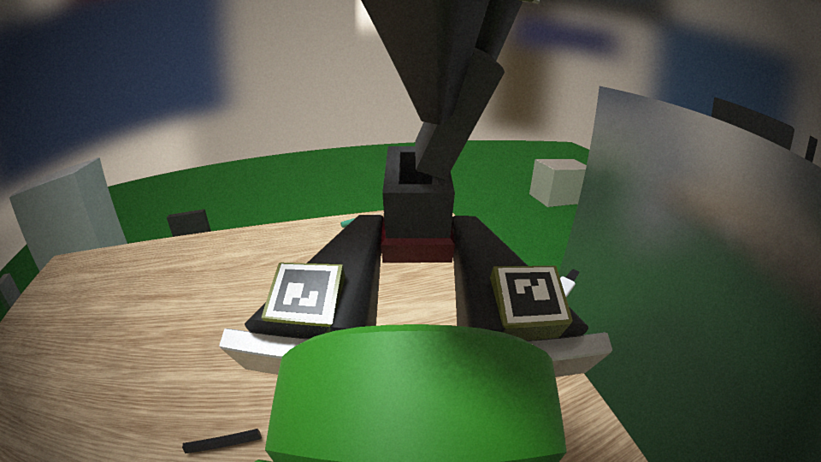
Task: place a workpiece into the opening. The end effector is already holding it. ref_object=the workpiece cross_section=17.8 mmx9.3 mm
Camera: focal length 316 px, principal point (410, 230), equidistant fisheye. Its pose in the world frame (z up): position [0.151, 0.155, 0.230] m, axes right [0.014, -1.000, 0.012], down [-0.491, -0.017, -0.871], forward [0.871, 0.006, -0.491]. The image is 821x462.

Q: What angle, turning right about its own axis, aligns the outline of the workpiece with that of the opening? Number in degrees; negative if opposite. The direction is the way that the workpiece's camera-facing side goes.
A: 0.2
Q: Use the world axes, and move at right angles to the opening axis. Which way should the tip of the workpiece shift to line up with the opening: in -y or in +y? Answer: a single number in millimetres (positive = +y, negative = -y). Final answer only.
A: 3.3
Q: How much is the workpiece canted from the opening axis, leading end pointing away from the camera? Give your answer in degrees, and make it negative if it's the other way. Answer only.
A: 0.4
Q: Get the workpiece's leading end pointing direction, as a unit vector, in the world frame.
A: [0.22, 0.35, -0.91]
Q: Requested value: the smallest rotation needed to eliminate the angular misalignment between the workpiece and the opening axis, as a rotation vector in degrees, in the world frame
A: [-21, 1, -5]
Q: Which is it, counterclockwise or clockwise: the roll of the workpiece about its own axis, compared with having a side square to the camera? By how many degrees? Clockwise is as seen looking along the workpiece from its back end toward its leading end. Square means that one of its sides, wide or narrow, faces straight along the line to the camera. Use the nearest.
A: counterclockwise, 15.3°
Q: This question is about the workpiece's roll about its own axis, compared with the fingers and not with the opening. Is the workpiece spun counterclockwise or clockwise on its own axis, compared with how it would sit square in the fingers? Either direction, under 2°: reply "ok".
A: counterclockwise
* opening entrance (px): (417, 166)
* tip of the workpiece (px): (428, 161)
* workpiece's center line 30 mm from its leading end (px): (472, 73)
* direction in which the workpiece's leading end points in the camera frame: [-0.36, 0.68, 0.64]
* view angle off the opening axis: 59.6°
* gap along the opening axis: 2.3 mm
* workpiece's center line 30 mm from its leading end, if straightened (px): (431, 64)
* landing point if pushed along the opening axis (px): (428, 167)
